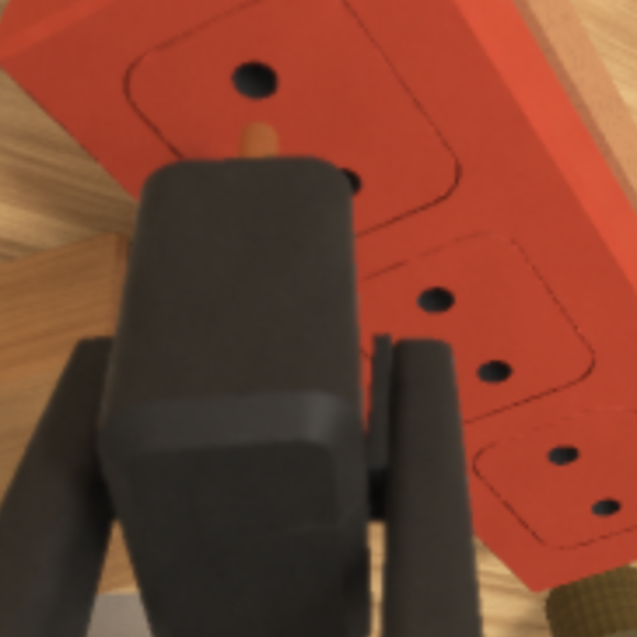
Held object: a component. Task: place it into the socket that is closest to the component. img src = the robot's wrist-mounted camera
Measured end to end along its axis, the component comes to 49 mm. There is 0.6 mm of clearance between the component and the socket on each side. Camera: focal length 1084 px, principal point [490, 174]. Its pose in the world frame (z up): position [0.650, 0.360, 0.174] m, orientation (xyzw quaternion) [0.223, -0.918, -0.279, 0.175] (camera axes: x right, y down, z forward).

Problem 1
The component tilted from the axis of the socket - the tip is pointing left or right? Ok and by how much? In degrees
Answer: Left, 3°

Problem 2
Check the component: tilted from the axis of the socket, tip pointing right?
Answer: No

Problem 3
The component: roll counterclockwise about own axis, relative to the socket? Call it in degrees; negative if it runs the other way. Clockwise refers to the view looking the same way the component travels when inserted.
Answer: -30

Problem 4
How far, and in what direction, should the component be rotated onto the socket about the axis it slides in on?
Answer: 30 degrees counterclockwise

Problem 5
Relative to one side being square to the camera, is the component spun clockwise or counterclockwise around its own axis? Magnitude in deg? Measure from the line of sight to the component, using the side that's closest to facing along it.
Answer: Counterclockwise, 6°

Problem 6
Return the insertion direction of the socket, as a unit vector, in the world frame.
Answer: [-0.08, -0.12, -0.99]

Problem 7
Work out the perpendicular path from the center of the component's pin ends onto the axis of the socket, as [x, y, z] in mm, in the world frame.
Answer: [-2.1, -3.4, 0.6]

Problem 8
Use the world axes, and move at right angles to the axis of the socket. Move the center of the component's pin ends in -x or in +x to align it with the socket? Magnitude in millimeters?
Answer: -x, 2.1 mm

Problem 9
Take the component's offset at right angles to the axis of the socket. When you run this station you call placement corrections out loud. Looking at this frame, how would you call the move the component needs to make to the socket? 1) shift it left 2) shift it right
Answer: 2

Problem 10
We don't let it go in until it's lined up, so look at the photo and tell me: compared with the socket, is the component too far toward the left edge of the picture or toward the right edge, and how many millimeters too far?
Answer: Toward the left edge, 3.2 mm

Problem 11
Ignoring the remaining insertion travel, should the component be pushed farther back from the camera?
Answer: No.

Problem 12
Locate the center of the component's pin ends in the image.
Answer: [265, 199]

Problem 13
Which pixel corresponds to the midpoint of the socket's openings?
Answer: [299, 134]

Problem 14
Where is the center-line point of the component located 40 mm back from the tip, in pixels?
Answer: [253, 483]

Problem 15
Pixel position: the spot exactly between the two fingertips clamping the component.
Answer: [269, 361]

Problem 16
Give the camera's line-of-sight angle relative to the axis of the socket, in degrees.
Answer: 39°

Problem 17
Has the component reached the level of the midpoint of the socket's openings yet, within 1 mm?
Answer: No

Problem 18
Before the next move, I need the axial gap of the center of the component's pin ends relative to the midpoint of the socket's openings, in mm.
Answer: 9.9 mm

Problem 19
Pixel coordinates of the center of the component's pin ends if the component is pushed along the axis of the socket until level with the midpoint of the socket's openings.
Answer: [272, 146]
